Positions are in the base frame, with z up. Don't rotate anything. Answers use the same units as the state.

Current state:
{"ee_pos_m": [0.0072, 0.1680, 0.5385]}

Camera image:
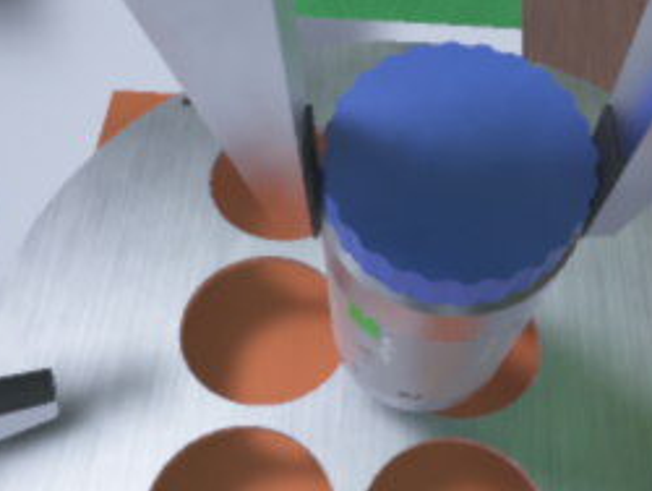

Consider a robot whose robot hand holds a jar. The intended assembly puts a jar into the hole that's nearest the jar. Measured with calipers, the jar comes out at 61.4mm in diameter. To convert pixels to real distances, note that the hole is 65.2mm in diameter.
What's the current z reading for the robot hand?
0.5385
